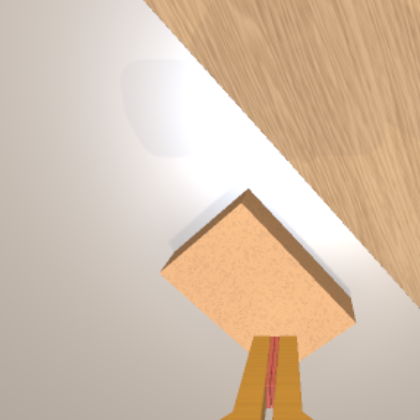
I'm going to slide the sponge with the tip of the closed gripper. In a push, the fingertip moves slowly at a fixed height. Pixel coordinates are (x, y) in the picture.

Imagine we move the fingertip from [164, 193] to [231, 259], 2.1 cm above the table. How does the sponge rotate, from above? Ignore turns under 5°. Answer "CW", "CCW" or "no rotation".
no rotation
